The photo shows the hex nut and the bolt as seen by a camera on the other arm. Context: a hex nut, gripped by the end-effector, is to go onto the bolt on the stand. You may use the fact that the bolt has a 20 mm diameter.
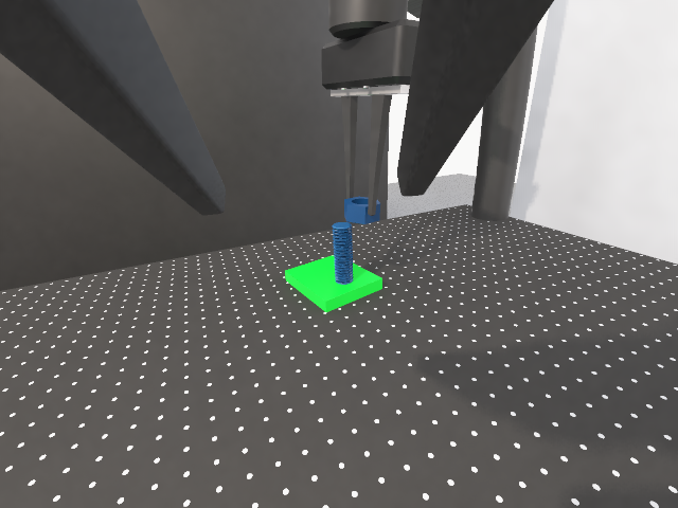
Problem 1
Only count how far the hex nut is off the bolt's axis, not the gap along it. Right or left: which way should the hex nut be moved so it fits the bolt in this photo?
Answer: left
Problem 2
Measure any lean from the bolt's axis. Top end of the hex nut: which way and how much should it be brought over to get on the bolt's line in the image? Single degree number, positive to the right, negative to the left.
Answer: -2.9°
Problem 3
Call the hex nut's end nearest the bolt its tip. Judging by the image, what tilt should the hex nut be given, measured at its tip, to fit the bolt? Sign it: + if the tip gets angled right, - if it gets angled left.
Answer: 2.9°
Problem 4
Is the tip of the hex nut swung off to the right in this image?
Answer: No.
